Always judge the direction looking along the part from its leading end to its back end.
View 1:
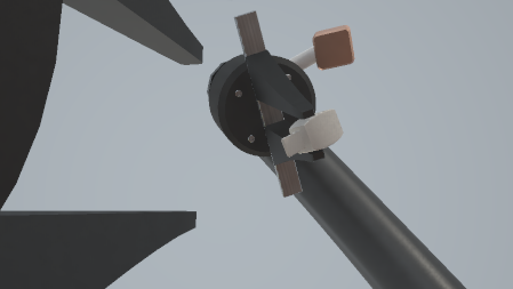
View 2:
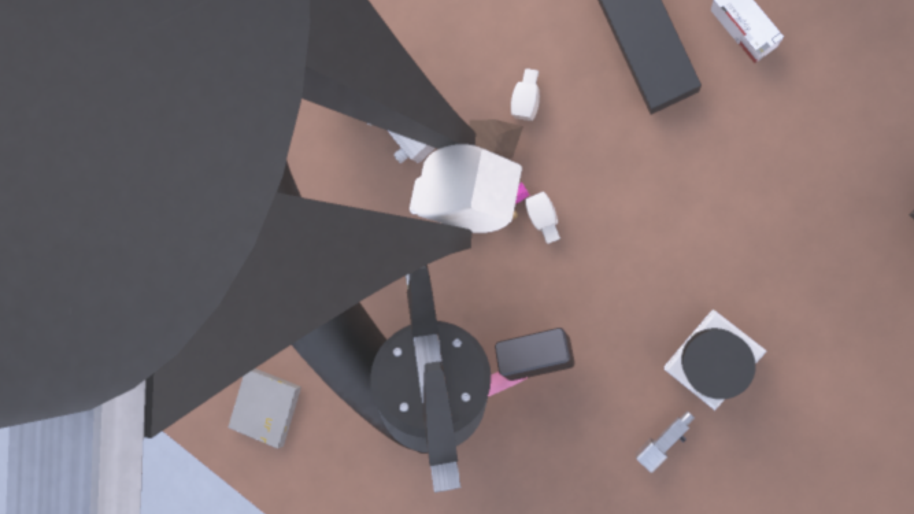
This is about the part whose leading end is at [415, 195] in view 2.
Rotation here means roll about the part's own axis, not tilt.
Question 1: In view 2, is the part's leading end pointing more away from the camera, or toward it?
Away
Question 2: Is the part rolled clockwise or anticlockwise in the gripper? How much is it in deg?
Anticlockwise, 10.8 degrees
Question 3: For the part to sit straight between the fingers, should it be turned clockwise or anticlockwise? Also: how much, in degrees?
Clockwise, 10.8 degrees
